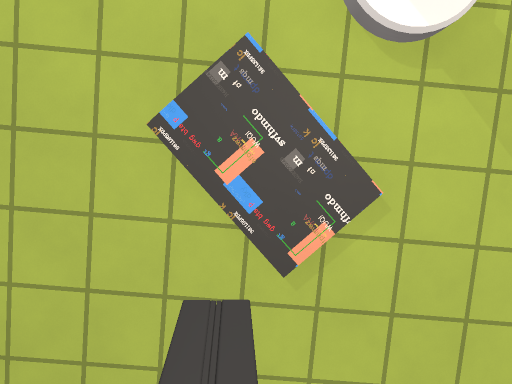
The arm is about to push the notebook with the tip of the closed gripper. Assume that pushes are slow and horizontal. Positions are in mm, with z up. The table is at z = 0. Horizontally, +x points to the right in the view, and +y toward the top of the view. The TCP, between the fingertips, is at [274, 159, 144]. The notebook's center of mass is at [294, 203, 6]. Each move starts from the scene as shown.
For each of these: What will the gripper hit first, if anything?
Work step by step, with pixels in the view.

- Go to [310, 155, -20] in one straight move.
Path of the gripper's tip: [217, 311] to [285, 223]
Height above the table: 144 mm to -20 mm
After 134 mm, a finger hits the notebook at [275, 237].
Answer: The notebook

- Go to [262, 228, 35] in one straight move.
Path of the gripper's tip: [217, 311] to [213, 116]
Height above the table: 144 mm to 35 mm
Nothing is in the way.
Answer: Nothing
